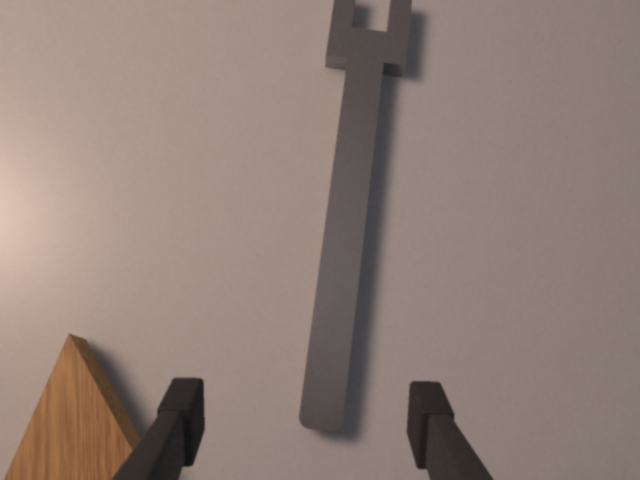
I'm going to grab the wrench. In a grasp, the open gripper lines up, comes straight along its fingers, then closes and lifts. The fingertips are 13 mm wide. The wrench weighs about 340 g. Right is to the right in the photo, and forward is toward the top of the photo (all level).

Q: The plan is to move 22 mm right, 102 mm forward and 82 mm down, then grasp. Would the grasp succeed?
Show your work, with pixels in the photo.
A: Open fingertips: [297, 172] and [416, 174]
Their height above the table: 8 mm
Way in: clear.
The fingers overlap it by 6 mm from their tips.
Width at the pads: 18 mm
Once gripped, the pads press on it about 10° from head-on.
Weight: about 340 g
Center of mass: [351, 169]
The pads can hold that.
Answer: Yes.
